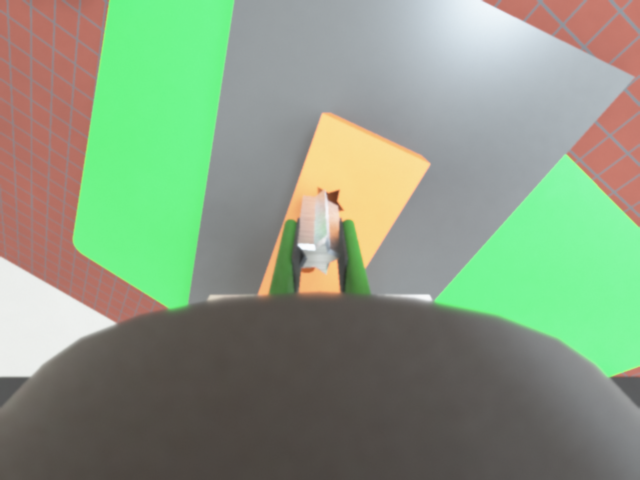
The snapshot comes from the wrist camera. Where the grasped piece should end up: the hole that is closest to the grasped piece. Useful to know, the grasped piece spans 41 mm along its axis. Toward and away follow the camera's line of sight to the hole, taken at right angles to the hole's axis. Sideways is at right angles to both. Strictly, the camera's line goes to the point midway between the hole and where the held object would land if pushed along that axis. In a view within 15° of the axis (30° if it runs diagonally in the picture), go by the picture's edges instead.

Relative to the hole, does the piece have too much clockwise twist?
No.
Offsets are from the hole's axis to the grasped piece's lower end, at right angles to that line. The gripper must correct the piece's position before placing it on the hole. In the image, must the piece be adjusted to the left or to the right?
To the right
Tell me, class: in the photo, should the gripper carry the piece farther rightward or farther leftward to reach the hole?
It should carry it farther rightward.
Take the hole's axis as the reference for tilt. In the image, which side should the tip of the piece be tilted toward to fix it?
Right
